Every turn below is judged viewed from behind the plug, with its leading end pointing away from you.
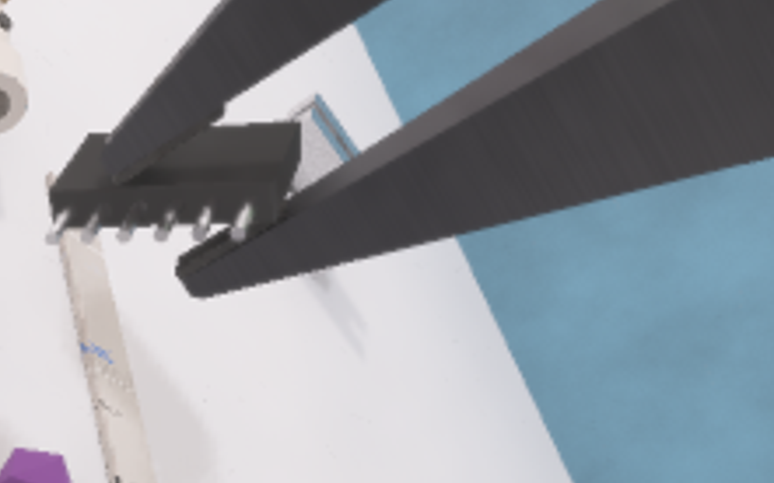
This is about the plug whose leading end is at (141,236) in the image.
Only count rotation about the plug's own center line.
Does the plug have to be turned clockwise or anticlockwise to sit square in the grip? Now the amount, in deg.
clockwise, 28°
